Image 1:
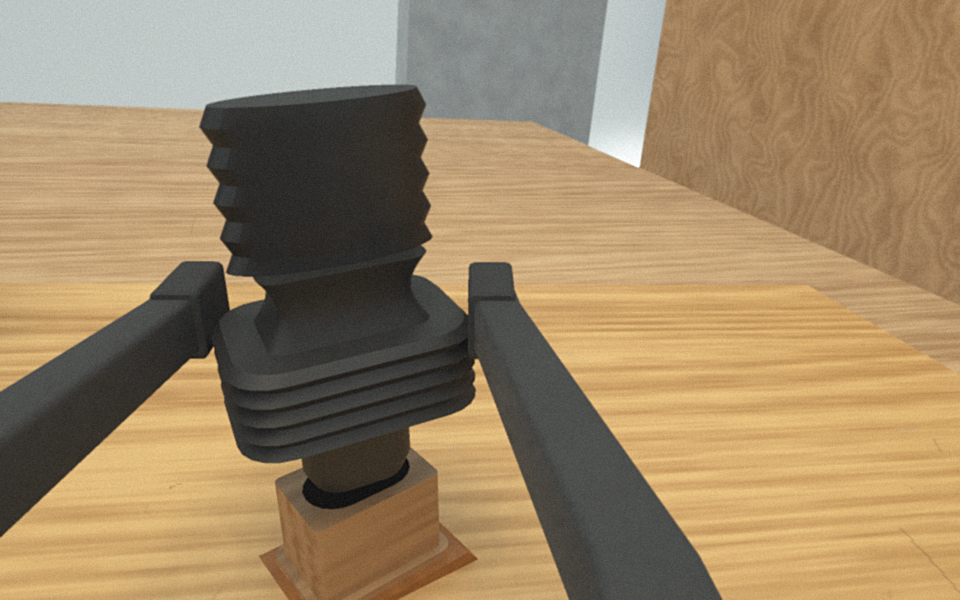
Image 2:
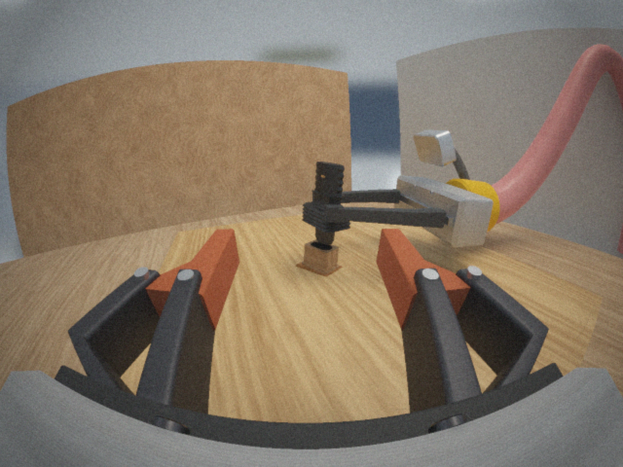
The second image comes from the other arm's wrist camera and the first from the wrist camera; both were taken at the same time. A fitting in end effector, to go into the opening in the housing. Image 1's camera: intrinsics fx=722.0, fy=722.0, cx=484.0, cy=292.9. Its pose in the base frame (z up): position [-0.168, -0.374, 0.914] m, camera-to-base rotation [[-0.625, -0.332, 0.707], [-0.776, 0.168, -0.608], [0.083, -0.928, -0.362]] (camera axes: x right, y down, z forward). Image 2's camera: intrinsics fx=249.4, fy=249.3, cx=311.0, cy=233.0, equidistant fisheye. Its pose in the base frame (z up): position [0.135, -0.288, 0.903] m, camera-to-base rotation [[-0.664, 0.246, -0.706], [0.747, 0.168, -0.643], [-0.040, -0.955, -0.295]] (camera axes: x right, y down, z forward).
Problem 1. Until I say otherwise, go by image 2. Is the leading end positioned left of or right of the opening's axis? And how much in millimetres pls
Right, 2.7 mm

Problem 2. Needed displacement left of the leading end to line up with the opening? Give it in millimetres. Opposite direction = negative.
+2.7

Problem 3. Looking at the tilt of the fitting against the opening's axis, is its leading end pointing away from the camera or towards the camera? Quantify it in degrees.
Away, 1 deg

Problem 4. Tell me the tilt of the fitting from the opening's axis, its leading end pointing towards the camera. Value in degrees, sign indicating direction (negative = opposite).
-1

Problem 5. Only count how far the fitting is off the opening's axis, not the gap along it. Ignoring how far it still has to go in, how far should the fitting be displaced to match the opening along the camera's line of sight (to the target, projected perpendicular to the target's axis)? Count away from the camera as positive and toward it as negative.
-1.8 mm

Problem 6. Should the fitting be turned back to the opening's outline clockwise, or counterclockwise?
counterclockwise

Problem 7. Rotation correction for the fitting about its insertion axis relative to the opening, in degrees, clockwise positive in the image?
-12

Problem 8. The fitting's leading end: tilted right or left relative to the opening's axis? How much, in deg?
Left, 1 deg

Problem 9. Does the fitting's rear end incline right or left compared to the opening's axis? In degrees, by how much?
Right, 1 deg

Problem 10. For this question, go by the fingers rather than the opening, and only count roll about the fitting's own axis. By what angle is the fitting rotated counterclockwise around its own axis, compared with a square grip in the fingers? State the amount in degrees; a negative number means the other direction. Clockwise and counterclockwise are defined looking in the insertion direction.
+26
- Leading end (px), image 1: (359, 469)
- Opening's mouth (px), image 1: (357, 476)
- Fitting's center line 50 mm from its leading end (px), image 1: (335, 256)
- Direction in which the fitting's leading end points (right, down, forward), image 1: [0.01, 0.90, 0.43]
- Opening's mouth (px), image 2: (321, 245)
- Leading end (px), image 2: (324, 241)
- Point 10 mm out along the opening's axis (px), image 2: (321, 236)
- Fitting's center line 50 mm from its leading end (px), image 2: (327, 193)
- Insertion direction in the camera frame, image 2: [-0.03, 0.93, 0.36]
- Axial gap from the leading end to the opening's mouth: 4.4 mm
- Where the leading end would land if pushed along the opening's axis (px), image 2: (324, 245)
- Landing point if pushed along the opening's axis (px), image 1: (360, 485)
